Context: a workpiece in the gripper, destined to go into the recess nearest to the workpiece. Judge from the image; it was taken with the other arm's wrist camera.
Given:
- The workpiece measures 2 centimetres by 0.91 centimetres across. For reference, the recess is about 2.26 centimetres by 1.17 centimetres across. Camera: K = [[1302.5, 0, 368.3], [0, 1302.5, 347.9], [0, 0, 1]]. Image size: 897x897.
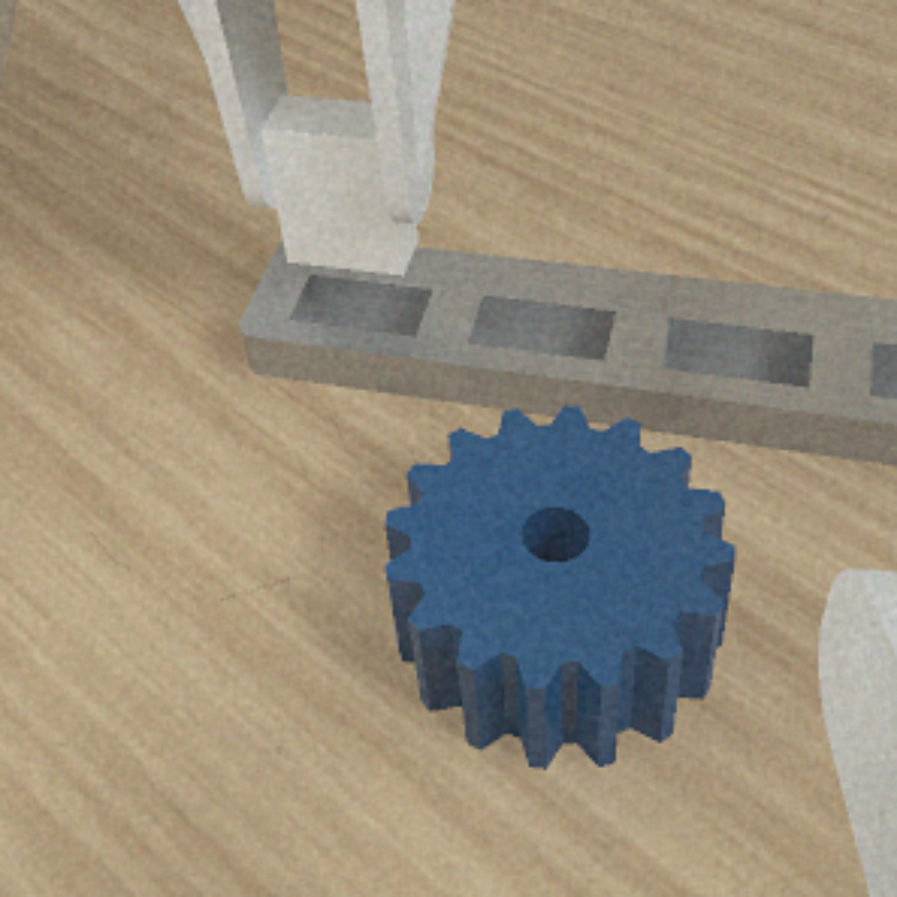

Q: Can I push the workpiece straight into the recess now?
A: Yes. It's lined up and straight, so guide it straight in.

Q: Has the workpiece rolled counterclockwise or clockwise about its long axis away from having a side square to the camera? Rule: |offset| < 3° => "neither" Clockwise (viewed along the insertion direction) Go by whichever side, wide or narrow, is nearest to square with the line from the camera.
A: clockwise
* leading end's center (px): [353, 250]
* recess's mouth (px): [361, 304]
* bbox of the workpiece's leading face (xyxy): [287, 227, 418, 276]
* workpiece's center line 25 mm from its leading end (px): [334, 127]
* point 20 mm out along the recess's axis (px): [347, 214]
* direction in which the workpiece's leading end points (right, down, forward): [0.11, 0.70, 0.70]
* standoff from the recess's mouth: 12 mm
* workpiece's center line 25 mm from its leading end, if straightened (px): [334, 127]
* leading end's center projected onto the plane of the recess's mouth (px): [361, 304]
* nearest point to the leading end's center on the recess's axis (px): [353, 250]
